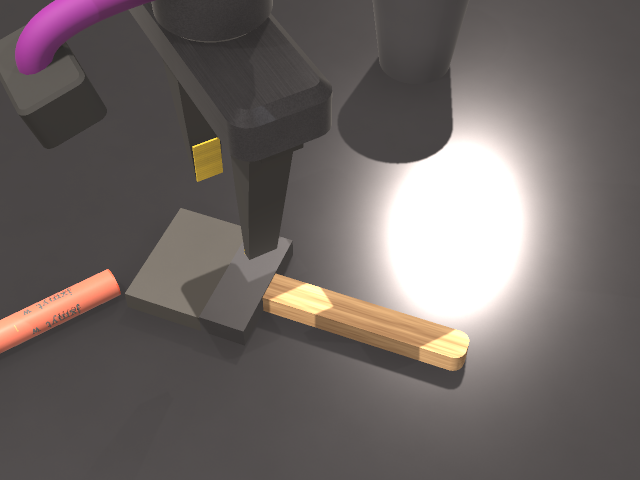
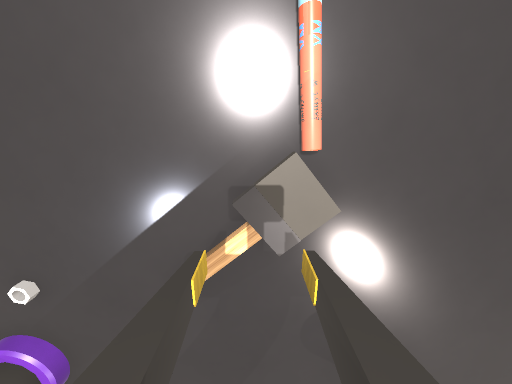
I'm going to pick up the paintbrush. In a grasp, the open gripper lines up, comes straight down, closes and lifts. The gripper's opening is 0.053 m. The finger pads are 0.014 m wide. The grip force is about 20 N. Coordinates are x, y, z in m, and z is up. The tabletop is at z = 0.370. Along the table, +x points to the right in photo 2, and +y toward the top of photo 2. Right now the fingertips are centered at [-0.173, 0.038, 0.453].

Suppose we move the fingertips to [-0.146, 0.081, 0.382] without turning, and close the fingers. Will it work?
No
